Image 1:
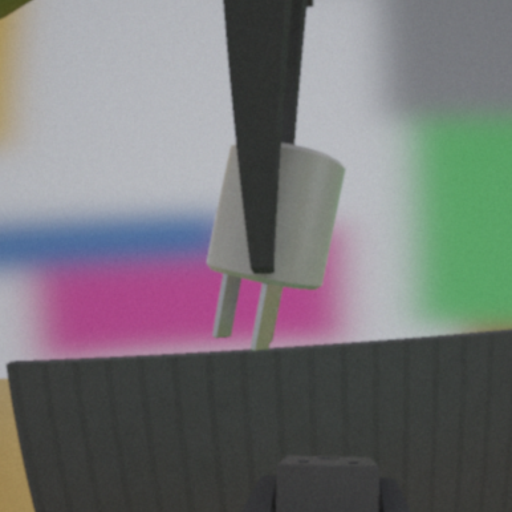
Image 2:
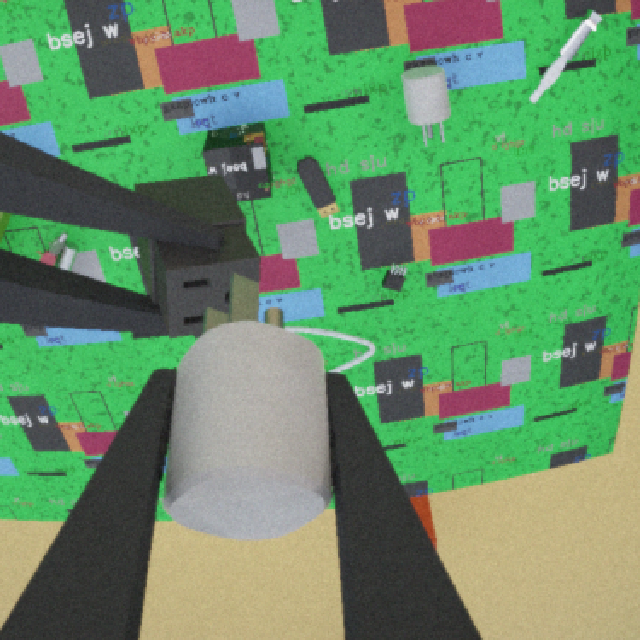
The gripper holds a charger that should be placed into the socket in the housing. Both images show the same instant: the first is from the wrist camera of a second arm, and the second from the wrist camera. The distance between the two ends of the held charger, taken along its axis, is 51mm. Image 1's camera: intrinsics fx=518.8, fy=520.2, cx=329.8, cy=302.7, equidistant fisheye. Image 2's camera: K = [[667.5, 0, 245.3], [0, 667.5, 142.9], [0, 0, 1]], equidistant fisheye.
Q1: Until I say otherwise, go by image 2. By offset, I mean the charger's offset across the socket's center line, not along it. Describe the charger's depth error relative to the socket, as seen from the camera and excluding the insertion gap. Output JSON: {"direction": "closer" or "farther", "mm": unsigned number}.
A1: {"direction": "closer", "mm": 20}

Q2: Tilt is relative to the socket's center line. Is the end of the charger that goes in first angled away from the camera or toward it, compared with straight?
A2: toward

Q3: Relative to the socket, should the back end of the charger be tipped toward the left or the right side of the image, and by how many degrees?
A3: Toward the right side, 20 degrees

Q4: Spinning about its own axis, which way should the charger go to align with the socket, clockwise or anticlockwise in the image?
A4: It should go anticlockwise.

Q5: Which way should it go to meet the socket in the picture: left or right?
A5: Left

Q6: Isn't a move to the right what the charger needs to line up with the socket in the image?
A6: No

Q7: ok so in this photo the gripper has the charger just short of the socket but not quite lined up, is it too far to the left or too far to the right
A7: too far to the right
